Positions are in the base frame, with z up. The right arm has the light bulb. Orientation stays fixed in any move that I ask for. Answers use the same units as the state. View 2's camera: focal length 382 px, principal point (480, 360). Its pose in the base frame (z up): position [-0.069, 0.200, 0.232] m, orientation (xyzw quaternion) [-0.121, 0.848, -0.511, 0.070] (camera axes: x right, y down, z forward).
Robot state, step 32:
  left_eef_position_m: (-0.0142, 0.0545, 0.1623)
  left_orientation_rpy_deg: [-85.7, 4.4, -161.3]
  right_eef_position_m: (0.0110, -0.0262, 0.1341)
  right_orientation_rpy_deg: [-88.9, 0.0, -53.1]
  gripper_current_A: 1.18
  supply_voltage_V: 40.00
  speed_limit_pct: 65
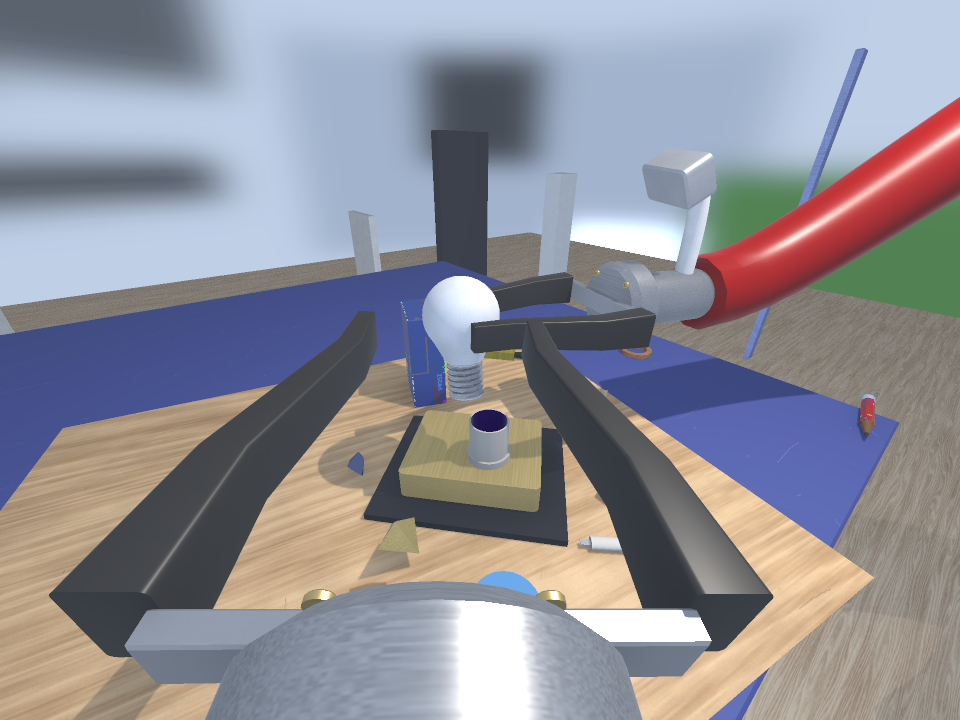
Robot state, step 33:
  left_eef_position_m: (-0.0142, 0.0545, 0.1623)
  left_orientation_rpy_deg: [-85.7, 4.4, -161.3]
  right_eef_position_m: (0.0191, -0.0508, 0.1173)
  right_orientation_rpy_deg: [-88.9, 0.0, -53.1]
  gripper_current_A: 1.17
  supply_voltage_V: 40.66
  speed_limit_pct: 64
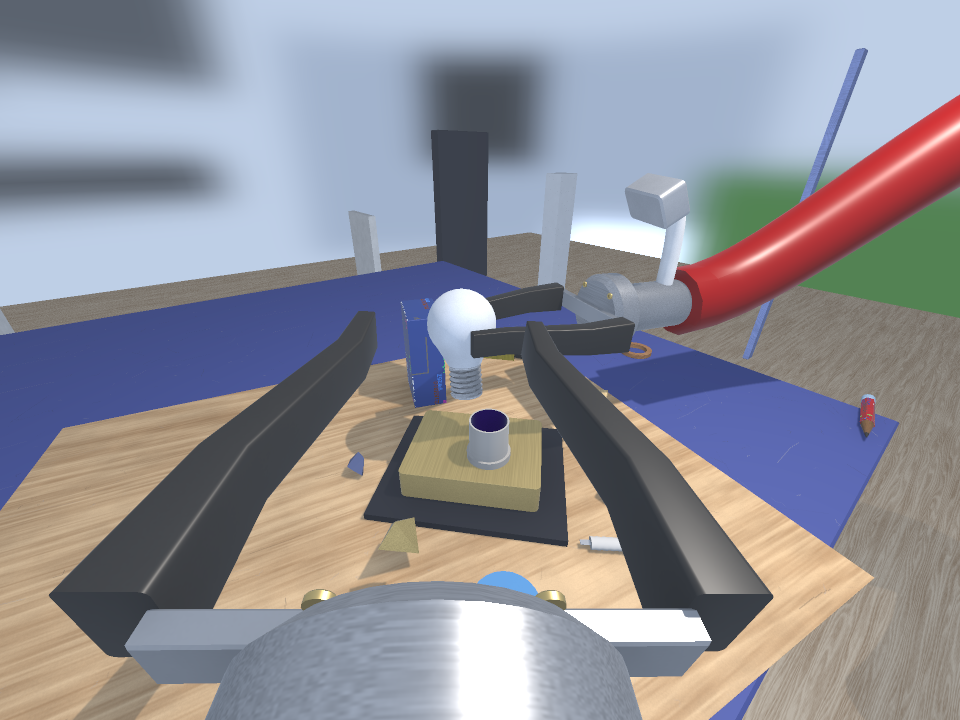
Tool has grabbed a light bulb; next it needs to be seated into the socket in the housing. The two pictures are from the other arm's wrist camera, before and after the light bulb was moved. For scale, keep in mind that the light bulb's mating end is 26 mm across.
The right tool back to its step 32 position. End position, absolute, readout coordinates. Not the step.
(0.0110, -0.0262, 0.1341)
